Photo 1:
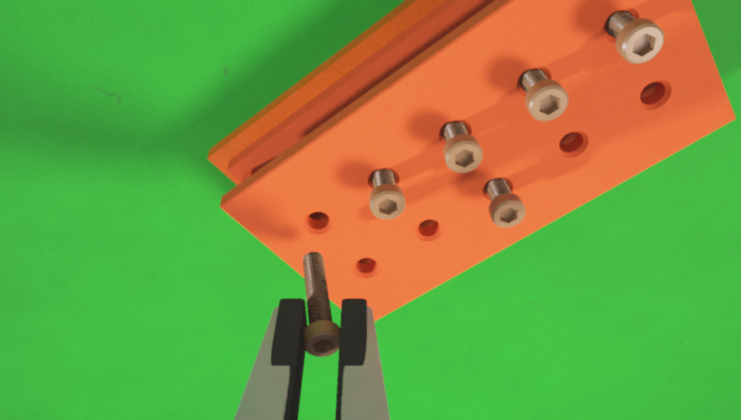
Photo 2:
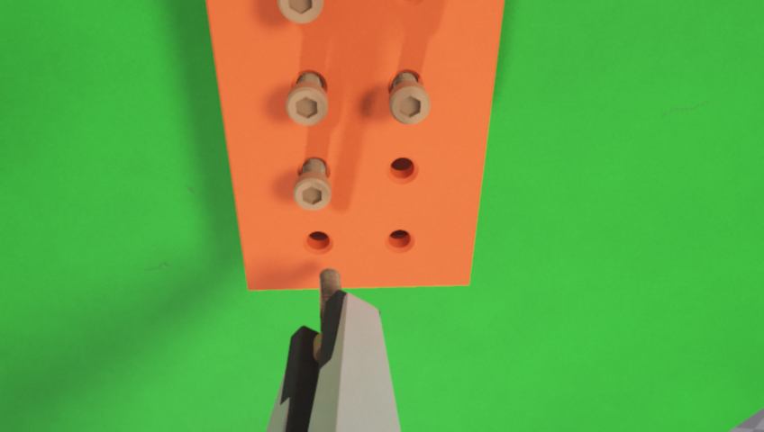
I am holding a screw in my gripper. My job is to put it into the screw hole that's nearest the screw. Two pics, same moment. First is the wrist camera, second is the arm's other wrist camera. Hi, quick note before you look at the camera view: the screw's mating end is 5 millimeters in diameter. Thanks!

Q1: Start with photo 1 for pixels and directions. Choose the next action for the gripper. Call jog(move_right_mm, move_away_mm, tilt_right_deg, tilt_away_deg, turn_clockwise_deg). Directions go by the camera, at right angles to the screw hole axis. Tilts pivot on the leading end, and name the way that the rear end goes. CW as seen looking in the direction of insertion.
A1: jog(1.3, -4.6, -5, 0, 0)
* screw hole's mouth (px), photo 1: (318, 222)
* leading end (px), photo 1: (313, 258)
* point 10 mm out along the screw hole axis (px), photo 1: (318, 250)
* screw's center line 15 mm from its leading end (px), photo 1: (318, 306)
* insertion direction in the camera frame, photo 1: [-0.08, -0.61, 0.79]
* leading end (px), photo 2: (329, 275)
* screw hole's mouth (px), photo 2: (318, 242)
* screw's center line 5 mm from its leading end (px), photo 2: (330, 289)
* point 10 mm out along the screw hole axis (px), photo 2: (316, 269)
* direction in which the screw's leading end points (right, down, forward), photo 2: [-0.11, -0.51, 0.86]
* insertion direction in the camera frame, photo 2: [-0.05, -0.56, 0.83]
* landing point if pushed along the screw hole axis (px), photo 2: (330, 255)
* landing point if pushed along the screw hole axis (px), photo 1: (313, 237)
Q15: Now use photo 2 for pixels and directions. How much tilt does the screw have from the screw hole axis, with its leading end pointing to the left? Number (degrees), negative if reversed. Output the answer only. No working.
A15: +2.8
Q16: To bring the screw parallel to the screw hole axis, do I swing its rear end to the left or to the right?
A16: left
